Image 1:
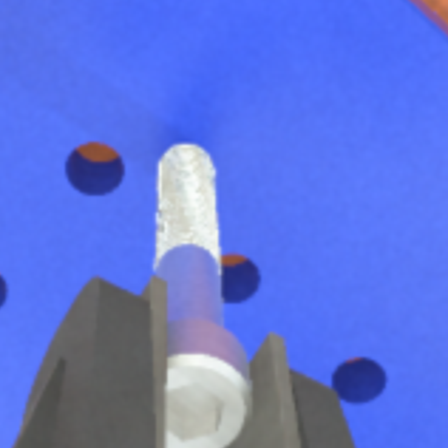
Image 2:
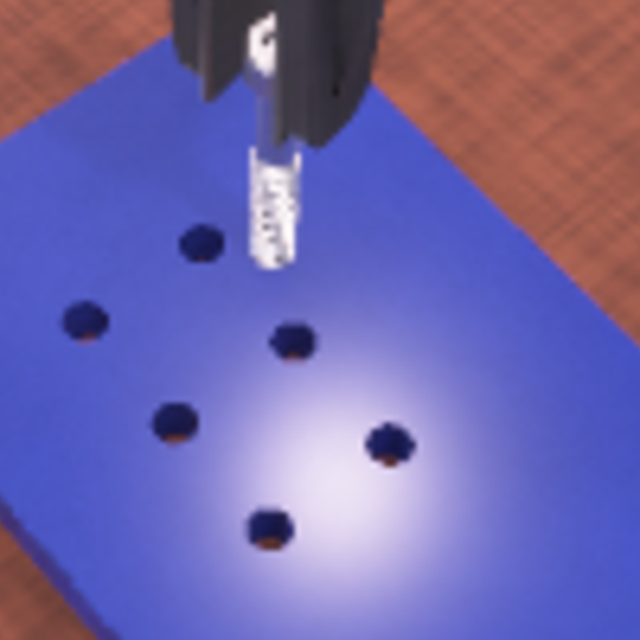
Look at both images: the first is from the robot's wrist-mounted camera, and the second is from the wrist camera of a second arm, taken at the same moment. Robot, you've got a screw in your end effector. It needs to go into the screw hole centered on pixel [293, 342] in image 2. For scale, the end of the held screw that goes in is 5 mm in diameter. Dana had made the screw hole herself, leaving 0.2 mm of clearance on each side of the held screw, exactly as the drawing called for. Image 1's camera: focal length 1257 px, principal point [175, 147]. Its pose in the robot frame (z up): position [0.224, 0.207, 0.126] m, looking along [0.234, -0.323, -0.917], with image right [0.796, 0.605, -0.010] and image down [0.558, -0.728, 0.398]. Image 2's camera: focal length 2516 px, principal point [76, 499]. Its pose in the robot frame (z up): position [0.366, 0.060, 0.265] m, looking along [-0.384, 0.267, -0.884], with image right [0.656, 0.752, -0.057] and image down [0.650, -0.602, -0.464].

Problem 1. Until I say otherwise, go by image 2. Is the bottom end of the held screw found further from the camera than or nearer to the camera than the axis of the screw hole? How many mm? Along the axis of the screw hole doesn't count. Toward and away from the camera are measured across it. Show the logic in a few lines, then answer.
Image 2: tip at [272, 251], screw hole at [293, 342]
Image 1: tip at [185, 168], screw hole at [231, 279]
Let g be the gap along the axis, d the offset away from image 2's camera, and s the offset to the right in image 2
s ≈ -2.7 mm
In image 2 it looks 10.2 mm out along the axis: 0.52 g + 0.86 d + 0.01 s = 10.2
In image 1 it looks -10.1 mm out along the axis: 0.49 g - 0.87 d - 0.06 s = -10.1
Solving: g = 0.1 mm, d = 11.8 mm
Answer: further, 11.8 mm
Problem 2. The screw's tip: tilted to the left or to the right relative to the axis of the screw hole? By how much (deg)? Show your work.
Tip at [272, 251]
10 mm back along its center line: [274, 200]
If it were straight, that would be at [273, 201]
The difference has a component of 1.0 px to the right
At about 9.07 px/mm, that's 1.0 / 9.07 = 0.1 mm
Its tail end leans asin(0.1 / 10) = 1° that way, so its tip points to the left
Answer: left, 1°
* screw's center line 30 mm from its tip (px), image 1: [189, 346]
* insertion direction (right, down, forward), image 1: [0.01, -0.40, 0.92]
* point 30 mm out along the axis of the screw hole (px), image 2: [299, 188]
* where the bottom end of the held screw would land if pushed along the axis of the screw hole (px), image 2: [272, 252]
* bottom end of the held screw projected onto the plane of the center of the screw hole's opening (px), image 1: [185, 167]
